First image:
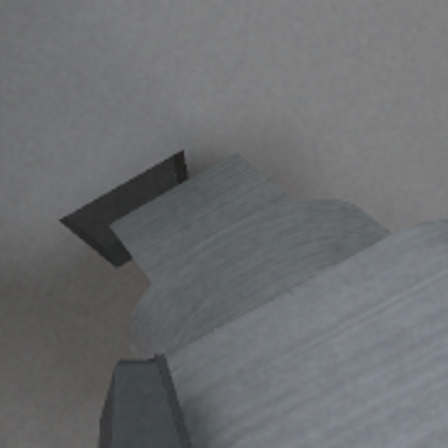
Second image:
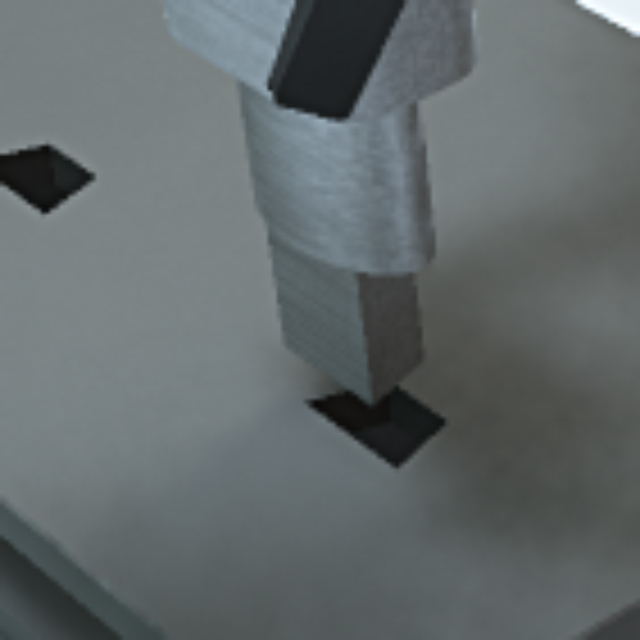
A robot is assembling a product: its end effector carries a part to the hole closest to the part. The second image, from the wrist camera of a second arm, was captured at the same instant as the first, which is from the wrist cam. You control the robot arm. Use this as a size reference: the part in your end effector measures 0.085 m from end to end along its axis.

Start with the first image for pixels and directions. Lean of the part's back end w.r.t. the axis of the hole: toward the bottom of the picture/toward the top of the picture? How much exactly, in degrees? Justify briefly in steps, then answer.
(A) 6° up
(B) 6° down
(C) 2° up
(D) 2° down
Leading end at (188, 219)
30 mm back along its center line: (315, 358)
If it were straight, that would be at (306, 373)
The difference has a component of 15.1 px toward the top of the picture
At about 11.24 px/mm, that's 15.1 / 11.24 = 1.3 mm
Its back end leans asin(1.3 / 30) = 2° that way, so its leading end points toward the bottom of the picture
Answer: C
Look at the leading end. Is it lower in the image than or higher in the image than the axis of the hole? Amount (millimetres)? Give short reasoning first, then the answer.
Leading end at (188, 219), hole at (138, 216)
Gap along the axis ≈ 4.2 mm
Pushed straight in, it lands at (175, 202)
Its miss has a component of 13.8 px toward the top of the picture
Scale that way ≈ 8.91 px/mm
Offset = 13.8 / 8.91 = 1.5 mm
Answer: higher, 1.5 mm
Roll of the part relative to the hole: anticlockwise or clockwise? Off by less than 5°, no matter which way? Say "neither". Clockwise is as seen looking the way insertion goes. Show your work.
Across its leading end, its midline runs from (130, 252) to (248, 185)
Matched to the hole, that would run from (130, 252) to (247, 185)
So it's rolled about 1° clockwise
Answer: neither
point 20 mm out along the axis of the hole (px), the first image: (199, 306)
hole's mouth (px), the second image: (384, 417)
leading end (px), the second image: (362, 360)
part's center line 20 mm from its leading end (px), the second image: (338, 179)
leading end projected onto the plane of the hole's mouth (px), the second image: (365, 396)
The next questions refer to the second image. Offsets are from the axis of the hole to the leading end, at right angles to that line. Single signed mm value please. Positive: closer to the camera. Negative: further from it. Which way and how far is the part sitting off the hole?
-3.6
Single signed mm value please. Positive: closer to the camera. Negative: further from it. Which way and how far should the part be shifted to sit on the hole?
3.6
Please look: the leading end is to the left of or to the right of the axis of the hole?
left
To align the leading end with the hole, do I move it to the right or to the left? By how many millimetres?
right, 1.7 mm
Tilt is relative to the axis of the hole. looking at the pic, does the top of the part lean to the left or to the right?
left
